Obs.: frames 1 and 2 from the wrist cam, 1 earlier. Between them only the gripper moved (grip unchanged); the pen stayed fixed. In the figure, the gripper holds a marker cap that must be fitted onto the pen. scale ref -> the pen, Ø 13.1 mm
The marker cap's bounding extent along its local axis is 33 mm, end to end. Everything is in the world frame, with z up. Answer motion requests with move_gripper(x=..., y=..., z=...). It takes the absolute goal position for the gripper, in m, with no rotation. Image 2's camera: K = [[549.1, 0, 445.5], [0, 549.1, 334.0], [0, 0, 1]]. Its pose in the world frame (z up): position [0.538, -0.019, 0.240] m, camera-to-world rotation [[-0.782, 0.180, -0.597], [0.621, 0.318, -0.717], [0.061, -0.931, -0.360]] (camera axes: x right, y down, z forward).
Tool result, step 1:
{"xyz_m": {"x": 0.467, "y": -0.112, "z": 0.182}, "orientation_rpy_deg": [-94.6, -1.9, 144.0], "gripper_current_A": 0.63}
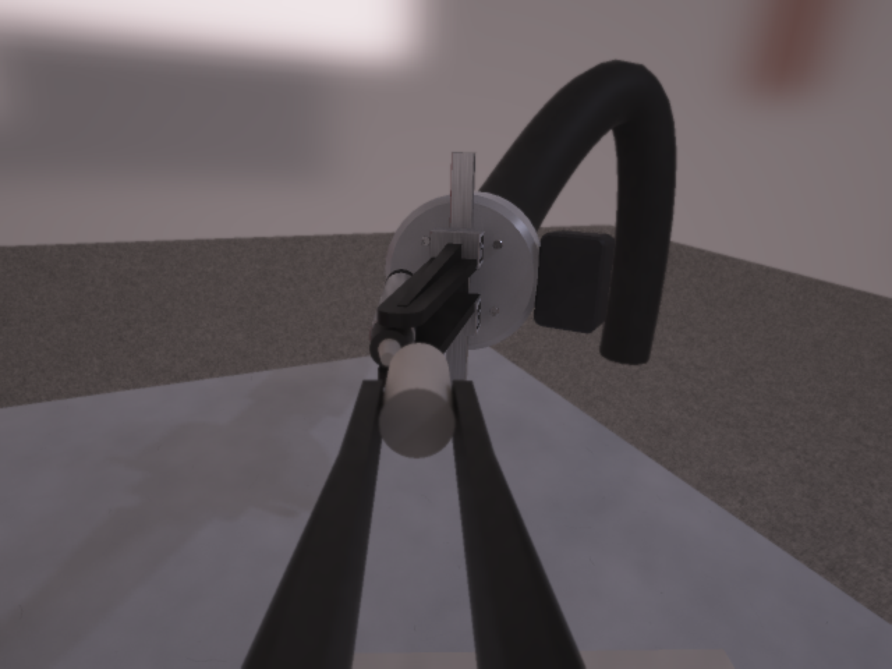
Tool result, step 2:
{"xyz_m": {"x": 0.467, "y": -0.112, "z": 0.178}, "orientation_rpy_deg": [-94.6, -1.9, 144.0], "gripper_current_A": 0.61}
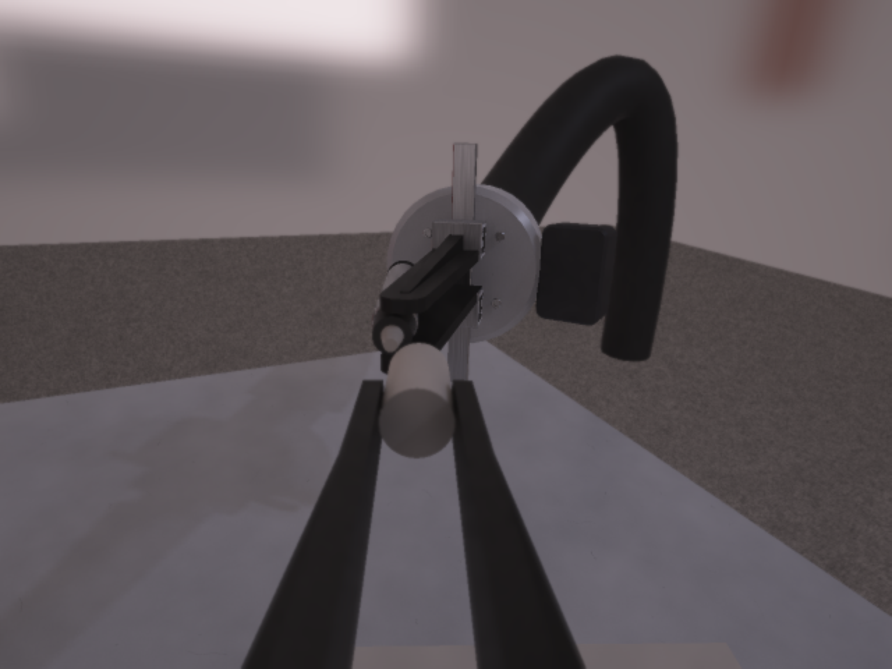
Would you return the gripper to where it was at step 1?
move_gripper(x=0.467, y=-0.112, z=0.182)
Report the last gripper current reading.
0.61 A
